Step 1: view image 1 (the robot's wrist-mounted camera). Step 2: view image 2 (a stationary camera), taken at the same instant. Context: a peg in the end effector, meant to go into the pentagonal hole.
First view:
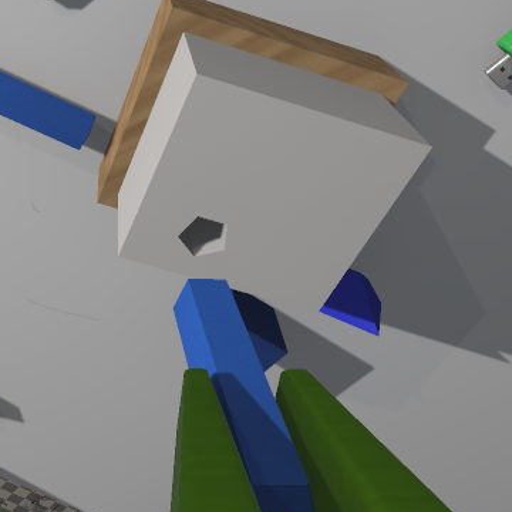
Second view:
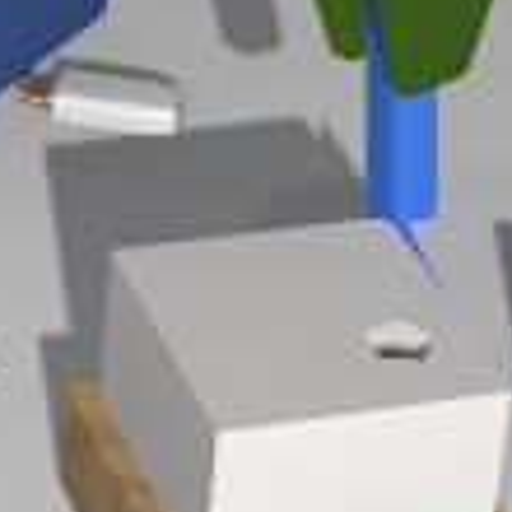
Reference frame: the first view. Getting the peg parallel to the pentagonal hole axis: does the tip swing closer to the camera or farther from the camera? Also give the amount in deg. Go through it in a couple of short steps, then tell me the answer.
Tip at [203, 299]
30 mm back along its center line: [246, 425]
If it were straight, that would be at [228, 433]
The difference has a component of 5.5 px closer to the camera
At about 4.4 px/mm, that's 5.5 / 4.4 = 1.2 mm
Its rear end leans asin(1.2 / 30) = 2° that way, so its tip points farther from the camera
Answer: Closer, 2°

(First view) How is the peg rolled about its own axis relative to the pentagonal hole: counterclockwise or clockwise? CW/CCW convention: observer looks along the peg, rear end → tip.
Counterclockwise

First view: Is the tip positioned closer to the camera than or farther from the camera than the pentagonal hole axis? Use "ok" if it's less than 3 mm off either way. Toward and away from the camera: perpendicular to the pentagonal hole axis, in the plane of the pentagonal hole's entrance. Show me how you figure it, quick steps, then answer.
The first view: tip at [203, 299], pentagonal hole at [204, 237]
The second view: tip at [403, 207], pentagonal hole at [399, 341]
Let g be the gap along the axis, d the offset away from the first view's camera, and s the offset to the right in the first view
s ≈ -2.6 mm
In the first view it looks 11.7 mm out along the axis: 0.59 g + 0.8 d + 0.01 s = 11.7
In the second view it looks 21.0 mm out along the axis: 0.83 g + 0.46 d + 0.3 s = 21.0
Solving: g = 30.6 mm, d = -7.9 mm
Answer: Closer

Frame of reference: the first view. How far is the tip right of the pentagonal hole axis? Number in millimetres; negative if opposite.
-2.6

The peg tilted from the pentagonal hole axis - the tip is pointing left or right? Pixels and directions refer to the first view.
Left

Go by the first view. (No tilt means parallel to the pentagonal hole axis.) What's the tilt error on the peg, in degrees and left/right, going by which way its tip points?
5° left
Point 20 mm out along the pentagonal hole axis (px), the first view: [215, 292]
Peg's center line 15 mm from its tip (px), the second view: [404, 123]
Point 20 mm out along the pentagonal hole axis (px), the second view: [413, 238]
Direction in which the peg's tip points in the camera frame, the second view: [0.02, 0.82, 0.57]
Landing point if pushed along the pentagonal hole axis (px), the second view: [383, 366]
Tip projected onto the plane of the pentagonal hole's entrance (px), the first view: [188, 212]

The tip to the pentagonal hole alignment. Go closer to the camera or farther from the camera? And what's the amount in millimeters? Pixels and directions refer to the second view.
Farther, 8.1 mm

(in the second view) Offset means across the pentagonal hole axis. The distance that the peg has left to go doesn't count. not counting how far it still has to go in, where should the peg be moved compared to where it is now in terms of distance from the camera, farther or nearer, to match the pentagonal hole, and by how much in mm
farther, 8.1 mm
